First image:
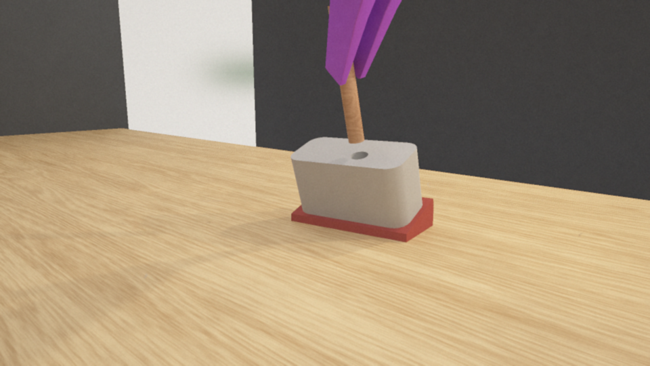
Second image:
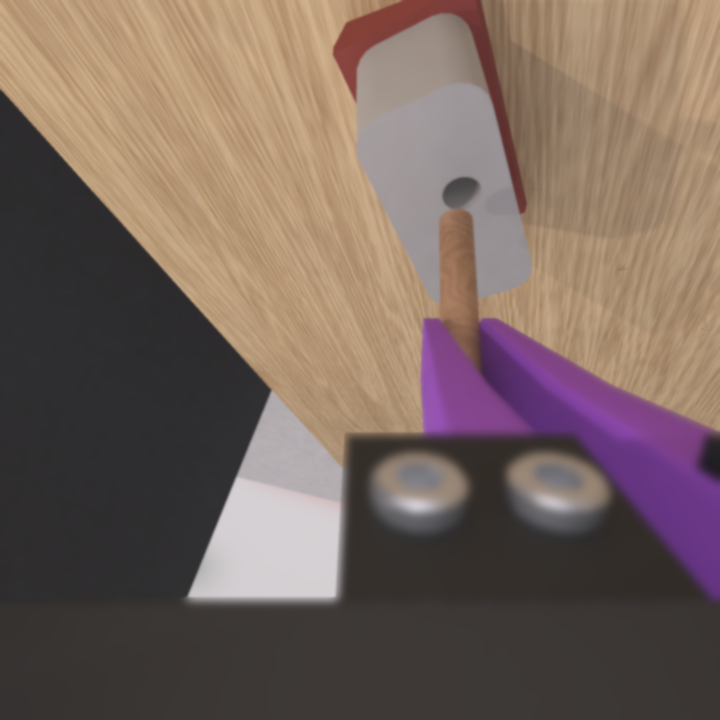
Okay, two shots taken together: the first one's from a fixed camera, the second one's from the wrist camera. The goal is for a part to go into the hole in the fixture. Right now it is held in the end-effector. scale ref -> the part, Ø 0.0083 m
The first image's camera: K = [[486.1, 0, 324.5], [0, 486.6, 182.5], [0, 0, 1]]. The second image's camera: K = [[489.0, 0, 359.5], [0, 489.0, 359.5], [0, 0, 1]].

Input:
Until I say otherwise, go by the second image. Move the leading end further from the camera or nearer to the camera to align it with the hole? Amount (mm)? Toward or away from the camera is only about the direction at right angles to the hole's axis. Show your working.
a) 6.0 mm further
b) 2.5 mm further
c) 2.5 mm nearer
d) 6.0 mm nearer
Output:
The second image: leading end at [455, 221], hole at [461, 193]
The first image: leading end at [356, 141], hole at [359, 155]
Let g be the gap along the axis, d the offset away from the second image's camera, and s the offset to the right in the second image
s ≈ -2.6 mm
In the second image it looks 6.0 mm out along the axis: 0.62 g + 0.79 d + 0.01 s = 6.0
In the first image it looks 7.5 mm out along the axis: 0.92 g + 0.26 d - 0.31 s = 7.5
Solving: g = 6.6 mm, d = 2.5 mm
So: c
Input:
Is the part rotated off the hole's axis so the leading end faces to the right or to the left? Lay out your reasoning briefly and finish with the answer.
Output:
Leading end at [455, 221]
30 mm back along its center line: [459, 323]
If it were straight, that would be at [471, 315]
The difference has a component of 13.2 px to the left
At about 4.81 px/mm, that's 13.2 / 4.81 = 2.7 mm
Its back end leans asin(2.7 / 30) = 5° that way, so its leading end points to the right
So: right
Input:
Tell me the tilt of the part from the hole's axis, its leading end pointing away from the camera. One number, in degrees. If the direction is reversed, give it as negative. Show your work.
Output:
If it were straight, the part would be seen about 41° from end-on
It's seen about 45° from end-on
Its back end leans 45 - 41 = 4° further from the camera, so its leading end points nearer to the camera
So: -4
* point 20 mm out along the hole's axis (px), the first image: [353, 119]
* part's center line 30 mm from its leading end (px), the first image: [348, 83]
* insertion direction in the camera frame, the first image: [0.17, 0.88, 0.44]
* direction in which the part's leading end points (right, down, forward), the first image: [0.16, 0.93, 0.34]
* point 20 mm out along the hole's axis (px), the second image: [472, 249]
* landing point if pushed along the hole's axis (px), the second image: [452, 204]
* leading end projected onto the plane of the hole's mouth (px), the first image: [358, 152]
